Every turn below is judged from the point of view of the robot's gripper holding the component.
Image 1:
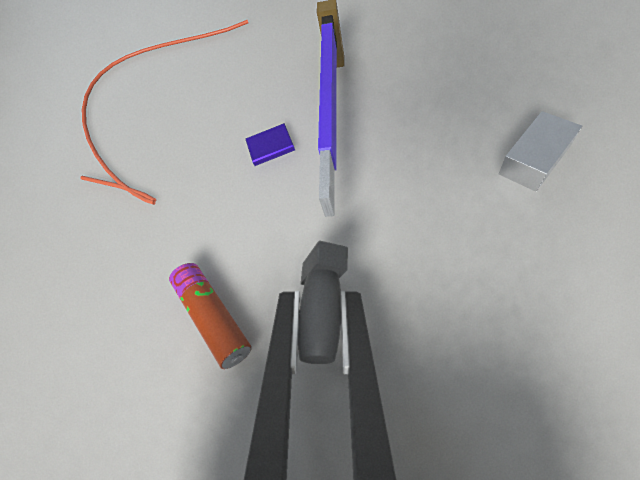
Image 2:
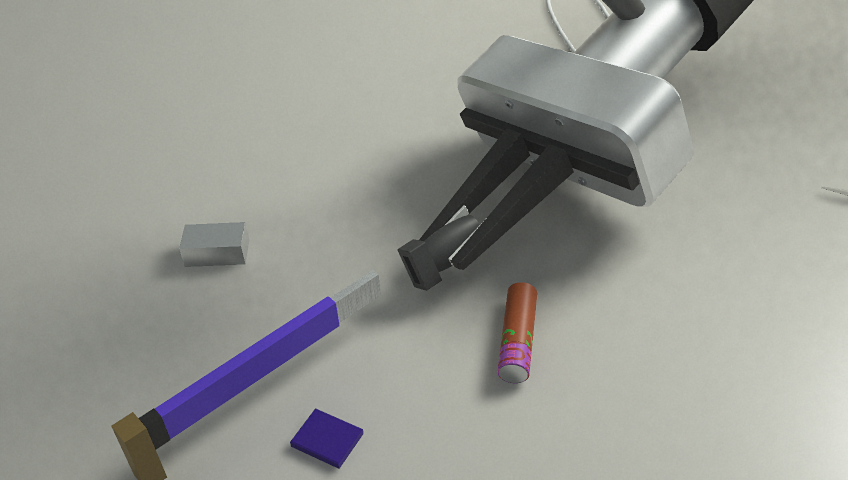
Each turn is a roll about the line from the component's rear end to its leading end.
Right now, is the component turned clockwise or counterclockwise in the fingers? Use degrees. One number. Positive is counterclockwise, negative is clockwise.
-18.9
